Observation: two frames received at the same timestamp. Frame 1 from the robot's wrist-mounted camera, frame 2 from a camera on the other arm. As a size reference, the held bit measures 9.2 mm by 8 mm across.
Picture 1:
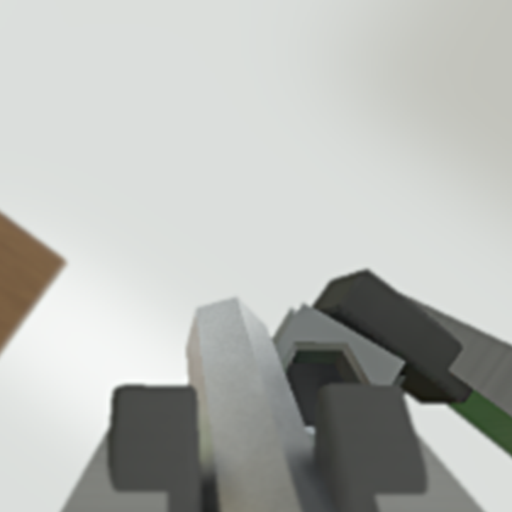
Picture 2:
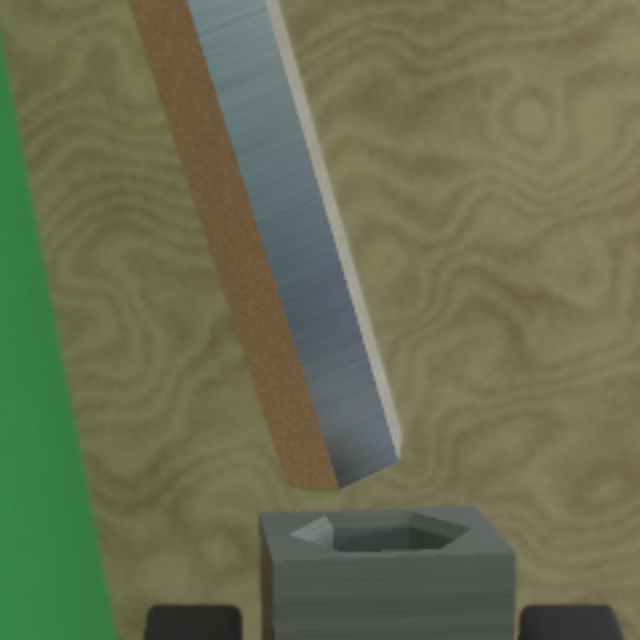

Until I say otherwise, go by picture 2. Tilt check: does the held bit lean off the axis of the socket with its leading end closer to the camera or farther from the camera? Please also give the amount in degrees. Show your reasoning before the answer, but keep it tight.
If it were straight, the held bit would be seen about 79° from end-on
It's seen about 66° from end-on
Its rear end leans 79 - 66 = 13° closer to the camera, so its leading end points farther from the camera
Answer: farther, 13°

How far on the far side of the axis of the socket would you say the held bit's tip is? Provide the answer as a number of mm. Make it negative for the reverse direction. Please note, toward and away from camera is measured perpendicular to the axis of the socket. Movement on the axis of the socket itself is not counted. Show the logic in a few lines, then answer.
Leading end at [347, 466], socket at [380, 531]
Gap along the axis ≈ 1.9 mm
Pushed straight in, it lands at [347, 493]
Its miss has a component of 38.3 px farther from the camera
Scale that way ≈ 3.32 px/mm
Offset = 38.3 / 3.32 = 11.5 mm
Answer: 11.5

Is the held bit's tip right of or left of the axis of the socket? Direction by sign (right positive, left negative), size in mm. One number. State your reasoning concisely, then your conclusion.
Leading end at [347, 466], socket at [380, 531]
Gap along the axis ≈ 1.9 mm
Pushed straight in, it lands at [347, 493]
Its miss has a component of 32.8 px left
Scale that way ≈ 15.05 px/mm
Offset = 32.8 / 15.05 = 2.2 mm
Answer: -2.2

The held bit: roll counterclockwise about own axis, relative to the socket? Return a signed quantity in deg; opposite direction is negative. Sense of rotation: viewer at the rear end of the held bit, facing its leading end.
17

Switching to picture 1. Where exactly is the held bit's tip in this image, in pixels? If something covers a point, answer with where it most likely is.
[225, 335]

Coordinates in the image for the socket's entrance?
[320, 387]

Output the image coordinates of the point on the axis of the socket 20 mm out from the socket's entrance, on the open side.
[337, 360]

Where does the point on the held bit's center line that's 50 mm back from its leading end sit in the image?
[252, 459]

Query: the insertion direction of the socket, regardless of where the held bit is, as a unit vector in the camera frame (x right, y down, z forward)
[0.05, 0.16, 0.99]

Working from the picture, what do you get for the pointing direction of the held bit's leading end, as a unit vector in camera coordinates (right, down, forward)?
[0.02, -0.19, 0.98]

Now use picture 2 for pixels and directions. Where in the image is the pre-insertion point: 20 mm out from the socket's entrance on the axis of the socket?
[380, 206]

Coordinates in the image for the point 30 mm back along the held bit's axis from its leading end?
[216, 39]

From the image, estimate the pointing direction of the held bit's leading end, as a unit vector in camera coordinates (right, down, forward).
[0.29, 0.85, 0.45]

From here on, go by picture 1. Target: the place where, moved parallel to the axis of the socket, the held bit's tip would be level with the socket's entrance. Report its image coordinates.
[225, 338]

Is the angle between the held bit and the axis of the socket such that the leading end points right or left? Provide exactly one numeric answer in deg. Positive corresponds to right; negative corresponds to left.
-1
